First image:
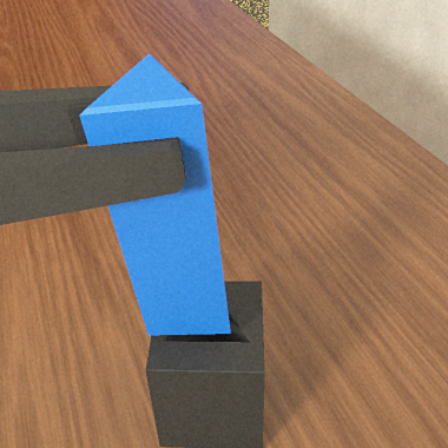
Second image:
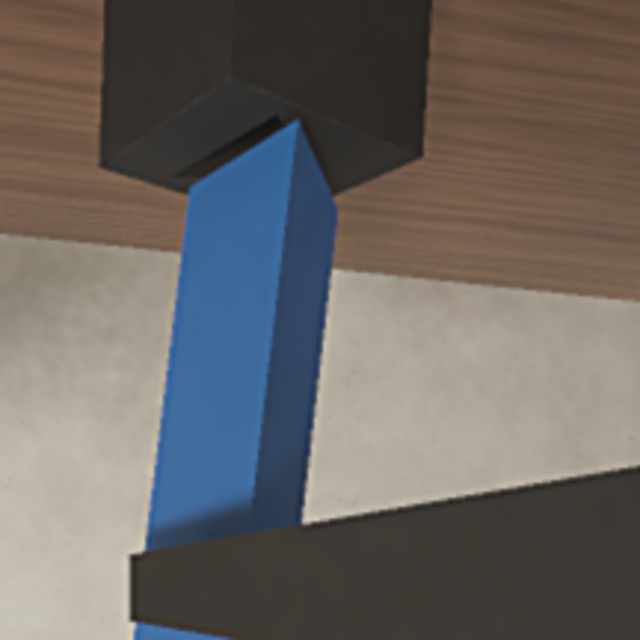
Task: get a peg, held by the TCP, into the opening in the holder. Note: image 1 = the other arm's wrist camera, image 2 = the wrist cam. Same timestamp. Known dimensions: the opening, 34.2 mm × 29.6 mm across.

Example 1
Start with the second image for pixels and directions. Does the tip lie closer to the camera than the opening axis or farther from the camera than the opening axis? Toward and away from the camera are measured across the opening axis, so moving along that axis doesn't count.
Closer

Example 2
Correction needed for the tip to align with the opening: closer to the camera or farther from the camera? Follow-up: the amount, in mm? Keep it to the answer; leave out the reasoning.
5.1 mm farther

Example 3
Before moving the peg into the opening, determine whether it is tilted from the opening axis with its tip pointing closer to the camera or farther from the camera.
Farther

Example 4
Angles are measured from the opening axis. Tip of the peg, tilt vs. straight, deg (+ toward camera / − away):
-7.1°

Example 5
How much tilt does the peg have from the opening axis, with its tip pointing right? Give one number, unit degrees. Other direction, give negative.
4.0

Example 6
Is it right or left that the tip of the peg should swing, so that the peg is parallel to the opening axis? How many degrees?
4.0 degrees left

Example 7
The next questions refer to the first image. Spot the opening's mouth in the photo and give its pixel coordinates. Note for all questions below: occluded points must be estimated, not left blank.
(207, 322)

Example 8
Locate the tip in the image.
(190, 317)

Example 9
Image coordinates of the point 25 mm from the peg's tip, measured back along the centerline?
(182, 276)

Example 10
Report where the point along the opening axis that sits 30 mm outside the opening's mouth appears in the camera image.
(203, 266)

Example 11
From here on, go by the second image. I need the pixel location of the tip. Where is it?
(275, 170)

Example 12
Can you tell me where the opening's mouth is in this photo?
(255, 164)

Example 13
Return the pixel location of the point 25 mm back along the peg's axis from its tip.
(260, 290)

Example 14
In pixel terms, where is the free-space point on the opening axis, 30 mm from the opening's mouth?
(248, 310)

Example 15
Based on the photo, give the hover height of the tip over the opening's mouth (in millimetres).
3.5

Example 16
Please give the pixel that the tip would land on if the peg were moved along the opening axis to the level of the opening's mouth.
(275, 152)

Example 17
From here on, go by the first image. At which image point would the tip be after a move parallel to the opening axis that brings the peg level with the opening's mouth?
(191, 323)
